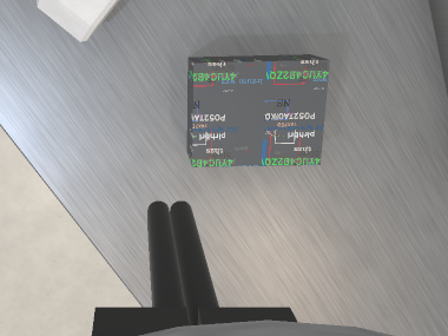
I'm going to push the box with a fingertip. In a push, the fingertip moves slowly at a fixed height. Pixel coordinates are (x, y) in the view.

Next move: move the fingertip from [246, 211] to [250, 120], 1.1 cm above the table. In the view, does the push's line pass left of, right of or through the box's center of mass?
Through it

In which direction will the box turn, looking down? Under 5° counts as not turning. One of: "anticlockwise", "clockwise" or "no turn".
no turn
